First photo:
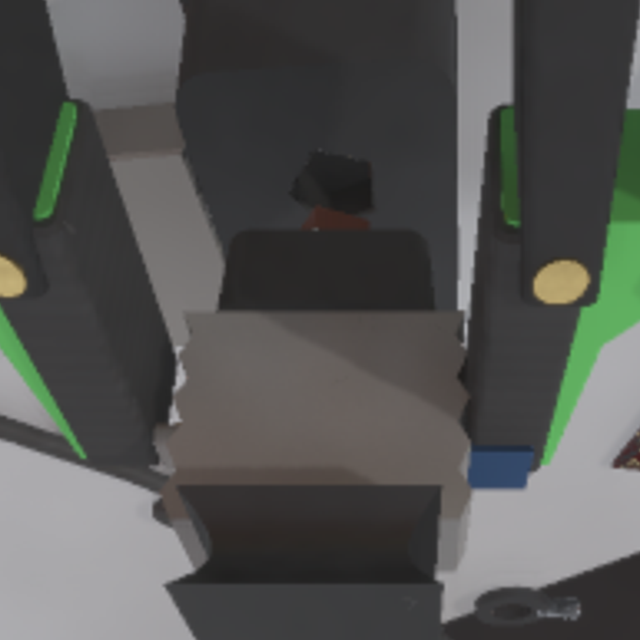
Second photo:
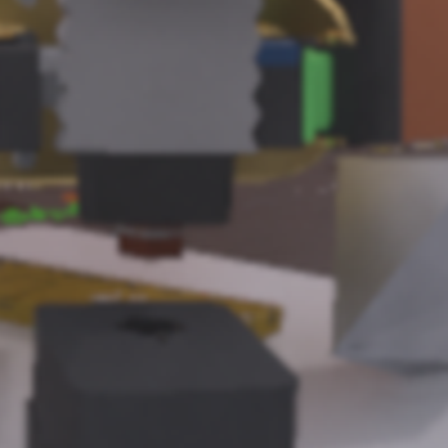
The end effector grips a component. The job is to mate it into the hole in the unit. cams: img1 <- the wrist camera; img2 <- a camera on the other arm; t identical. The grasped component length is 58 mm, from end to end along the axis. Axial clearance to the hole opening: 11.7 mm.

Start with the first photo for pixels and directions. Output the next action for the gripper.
Swing the component's rear end 3 degrees away from the viewer, pivoting on its leading end. Twist it 4 degrees anticlockwise, as seen from its rear end. Move the component 2 mm away from the viewer. Then slide it straight in.
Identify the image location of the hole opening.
(335,190)
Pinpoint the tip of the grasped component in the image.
(333,242)
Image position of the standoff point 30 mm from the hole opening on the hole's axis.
(329,366)
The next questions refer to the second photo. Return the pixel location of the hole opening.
(150,325)
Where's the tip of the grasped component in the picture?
(152,256)
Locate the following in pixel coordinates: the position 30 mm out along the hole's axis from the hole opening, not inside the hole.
(156,152)
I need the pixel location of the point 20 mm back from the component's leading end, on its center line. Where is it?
(154,139)
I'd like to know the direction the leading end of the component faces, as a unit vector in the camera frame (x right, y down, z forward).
[-0.03, 1.00, 0.03]
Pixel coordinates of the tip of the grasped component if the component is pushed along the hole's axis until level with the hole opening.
(150,322)
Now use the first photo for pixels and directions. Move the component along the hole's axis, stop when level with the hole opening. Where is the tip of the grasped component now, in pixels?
(336,176)
